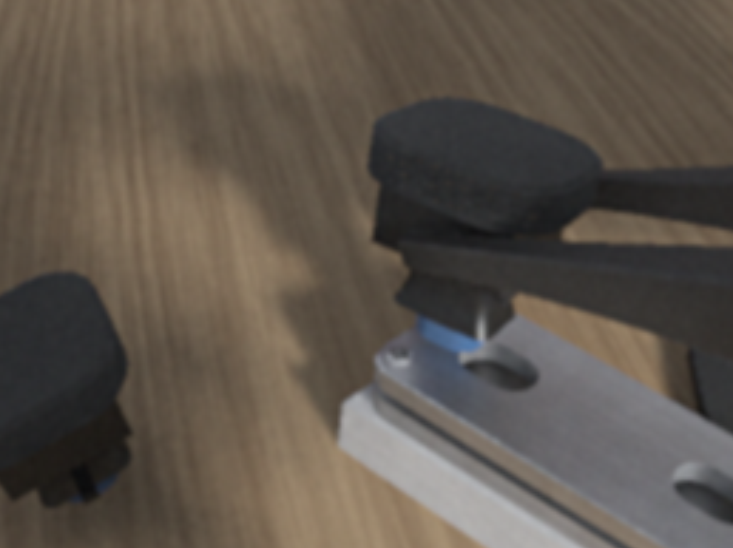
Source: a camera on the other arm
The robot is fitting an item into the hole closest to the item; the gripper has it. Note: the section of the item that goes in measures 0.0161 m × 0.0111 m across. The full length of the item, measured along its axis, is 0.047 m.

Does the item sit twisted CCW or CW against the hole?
It sits twisted 7° CCW.

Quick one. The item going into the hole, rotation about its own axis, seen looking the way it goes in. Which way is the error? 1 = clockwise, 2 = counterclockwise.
2

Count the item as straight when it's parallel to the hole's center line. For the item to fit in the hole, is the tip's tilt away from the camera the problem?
No

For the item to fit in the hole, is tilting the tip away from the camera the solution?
Yes

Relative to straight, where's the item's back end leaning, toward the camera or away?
It's leaning away from the camera.

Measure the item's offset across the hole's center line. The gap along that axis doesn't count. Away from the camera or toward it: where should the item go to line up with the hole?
Toward it

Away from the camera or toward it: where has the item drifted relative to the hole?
Away from it

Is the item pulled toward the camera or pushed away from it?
pushed

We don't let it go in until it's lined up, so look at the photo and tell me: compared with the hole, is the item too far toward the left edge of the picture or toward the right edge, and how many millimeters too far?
Toward the left edge, 12.0 mm
